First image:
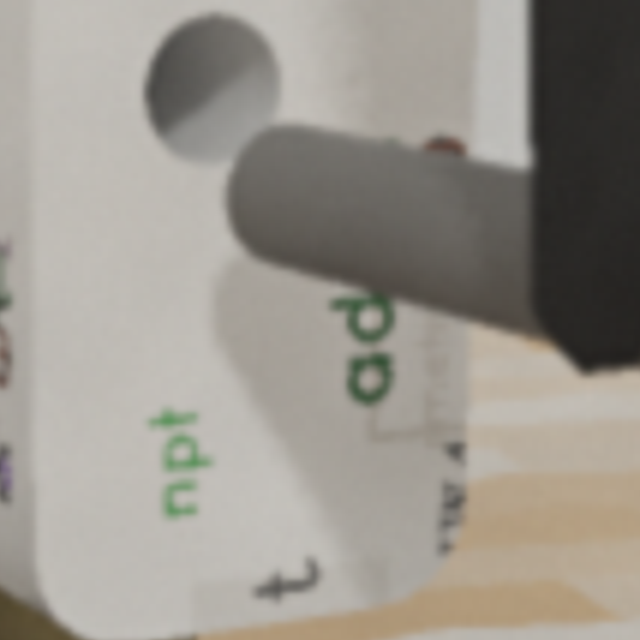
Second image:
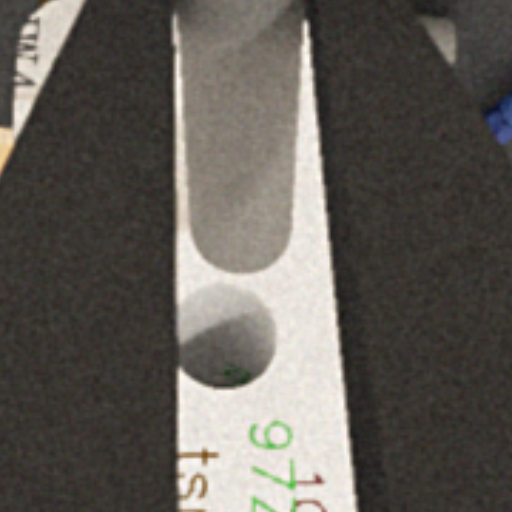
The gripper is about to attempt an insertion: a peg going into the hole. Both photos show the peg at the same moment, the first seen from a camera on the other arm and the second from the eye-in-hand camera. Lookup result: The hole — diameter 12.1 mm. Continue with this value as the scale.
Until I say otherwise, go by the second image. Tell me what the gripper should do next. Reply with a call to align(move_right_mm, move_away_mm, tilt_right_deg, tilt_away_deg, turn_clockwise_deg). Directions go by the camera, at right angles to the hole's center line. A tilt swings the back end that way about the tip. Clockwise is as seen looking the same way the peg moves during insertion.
align(-0.9, -6.4, 2, 0, 0)
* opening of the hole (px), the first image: (213, 90)
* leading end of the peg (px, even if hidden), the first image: (279, 192)
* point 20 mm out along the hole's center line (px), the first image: (341, 116)
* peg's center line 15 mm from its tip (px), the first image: (390, 219)
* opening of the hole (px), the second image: (223, 335)
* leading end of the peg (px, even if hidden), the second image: (240, 230)
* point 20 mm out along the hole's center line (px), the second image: (229, 264)
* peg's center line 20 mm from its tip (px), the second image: (240, 145)
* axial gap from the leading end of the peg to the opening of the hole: 14 mm
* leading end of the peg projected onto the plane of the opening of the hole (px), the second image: (236, 281)
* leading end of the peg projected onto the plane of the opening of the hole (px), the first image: (195, 170)
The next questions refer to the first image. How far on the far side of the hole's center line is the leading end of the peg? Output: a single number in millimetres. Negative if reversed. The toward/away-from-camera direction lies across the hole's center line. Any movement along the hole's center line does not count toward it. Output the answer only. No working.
0
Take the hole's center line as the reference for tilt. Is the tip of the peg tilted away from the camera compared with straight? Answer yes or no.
no
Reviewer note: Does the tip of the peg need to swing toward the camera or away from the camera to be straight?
The tip needs to swing 2° away from the camera.
